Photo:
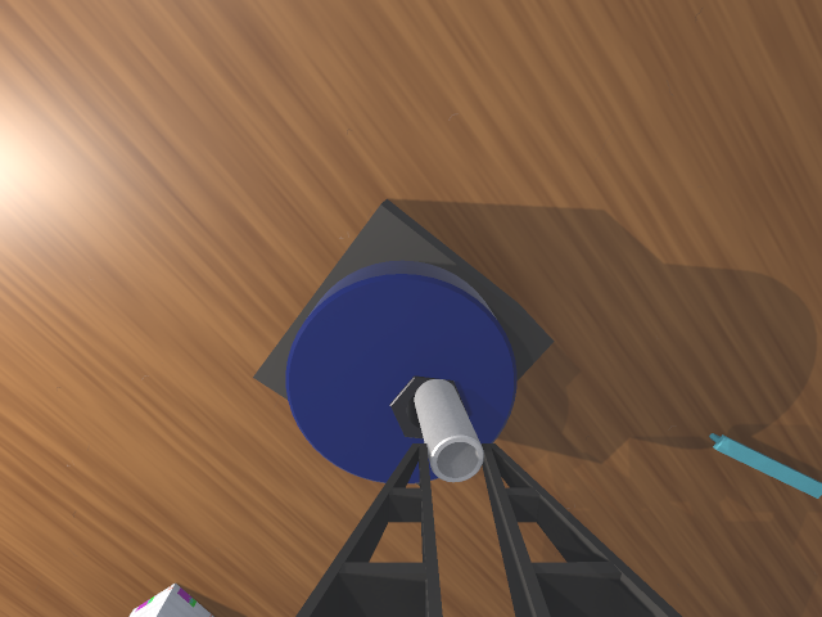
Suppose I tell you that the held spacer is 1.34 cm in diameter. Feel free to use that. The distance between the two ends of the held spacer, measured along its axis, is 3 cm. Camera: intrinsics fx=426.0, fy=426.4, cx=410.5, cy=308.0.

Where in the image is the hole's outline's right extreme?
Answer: [451, 407]
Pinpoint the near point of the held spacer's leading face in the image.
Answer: [433, 379]
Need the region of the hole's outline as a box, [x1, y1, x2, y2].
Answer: [406, 390, 451, 429]
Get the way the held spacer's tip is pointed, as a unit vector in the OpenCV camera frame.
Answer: [-0.12, -0.29, 0.95]
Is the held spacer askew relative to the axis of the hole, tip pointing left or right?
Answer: left
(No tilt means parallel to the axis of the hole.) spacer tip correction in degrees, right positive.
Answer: 6
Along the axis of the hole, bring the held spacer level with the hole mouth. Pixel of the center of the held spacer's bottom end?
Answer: [432, 375]
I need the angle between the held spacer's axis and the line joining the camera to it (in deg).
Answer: 31°
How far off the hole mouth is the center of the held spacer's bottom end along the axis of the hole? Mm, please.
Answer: 16 mm
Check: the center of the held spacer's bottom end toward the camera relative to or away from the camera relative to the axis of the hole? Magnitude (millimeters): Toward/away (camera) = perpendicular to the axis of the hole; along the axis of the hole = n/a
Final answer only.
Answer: toward, 13 mm
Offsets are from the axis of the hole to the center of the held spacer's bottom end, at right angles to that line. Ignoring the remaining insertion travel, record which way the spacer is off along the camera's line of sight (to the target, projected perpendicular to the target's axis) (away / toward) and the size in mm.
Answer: Toward, 13 mm
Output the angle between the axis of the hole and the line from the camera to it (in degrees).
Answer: 30°
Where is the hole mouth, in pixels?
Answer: [428, 410]
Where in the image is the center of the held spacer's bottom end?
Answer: [435, 398]
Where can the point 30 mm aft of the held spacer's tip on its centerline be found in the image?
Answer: [457, 459]
